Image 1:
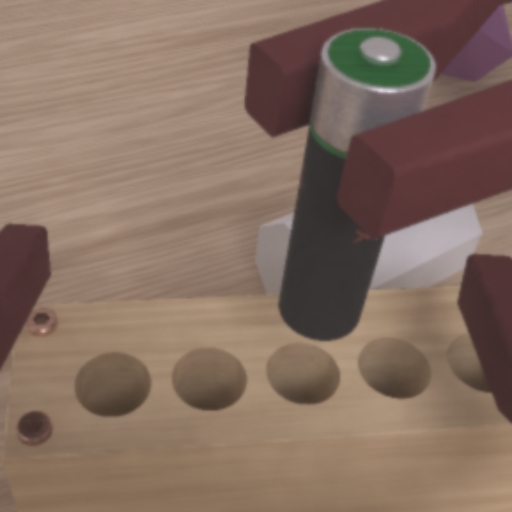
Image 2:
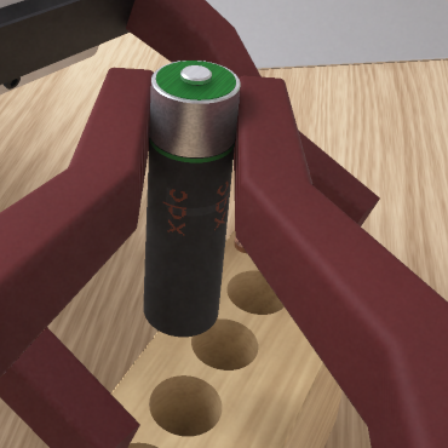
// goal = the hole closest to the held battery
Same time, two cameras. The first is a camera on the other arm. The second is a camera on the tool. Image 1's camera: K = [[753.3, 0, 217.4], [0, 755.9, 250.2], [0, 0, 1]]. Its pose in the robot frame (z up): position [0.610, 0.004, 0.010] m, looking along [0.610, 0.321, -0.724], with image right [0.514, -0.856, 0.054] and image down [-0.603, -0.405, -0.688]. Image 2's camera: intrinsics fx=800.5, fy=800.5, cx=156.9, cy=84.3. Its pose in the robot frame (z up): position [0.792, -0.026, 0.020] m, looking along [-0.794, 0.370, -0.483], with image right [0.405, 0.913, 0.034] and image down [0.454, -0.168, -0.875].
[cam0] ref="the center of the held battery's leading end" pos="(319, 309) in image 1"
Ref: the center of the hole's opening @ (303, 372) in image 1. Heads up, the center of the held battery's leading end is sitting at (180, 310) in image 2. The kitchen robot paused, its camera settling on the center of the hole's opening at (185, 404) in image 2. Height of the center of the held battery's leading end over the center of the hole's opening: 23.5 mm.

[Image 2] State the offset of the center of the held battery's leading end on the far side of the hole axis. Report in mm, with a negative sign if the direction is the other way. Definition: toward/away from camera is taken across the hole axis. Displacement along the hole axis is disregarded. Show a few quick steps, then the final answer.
Image 2: tip at (180, 310), hole at (185, 404)
Image 1: tip at (319, 309), hole at (303, 372)
Let g be the gap along the axis, d the offset away from image 2's camera, and s the offset to the right in image 2
s ≈ -2.2 mm
In image 2 it looks 16.6 mm out along the axis: 0.64 g + 0.77 d + 0.01 s = 16.6
In image 1 it looks 11.2 mm out along the axis: 0.58 g - 0.58 d + 0.57 s = 11.2
Solving: g = 23.5 mm, d = 2.0 mm
Answer: 2.0
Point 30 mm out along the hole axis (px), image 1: (327, 271)
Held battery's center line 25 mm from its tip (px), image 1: (344, 203)
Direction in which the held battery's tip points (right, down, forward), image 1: [-0.05, 0.69, 0.72]
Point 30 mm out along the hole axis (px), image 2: (194, 293)
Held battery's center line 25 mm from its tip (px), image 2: (187, 204)
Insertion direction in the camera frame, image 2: [-0.03, 0.88, 0.48]
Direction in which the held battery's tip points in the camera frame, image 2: [-0.03, 0.88, 0.48]
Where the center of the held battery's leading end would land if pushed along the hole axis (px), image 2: (175, 395)
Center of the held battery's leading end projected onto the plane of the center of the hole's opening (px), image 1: (300, 385)
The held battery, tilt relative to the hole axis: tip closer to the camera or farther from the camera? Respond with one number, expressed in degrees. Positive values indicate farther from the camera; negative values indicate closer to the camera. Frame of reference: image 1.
0
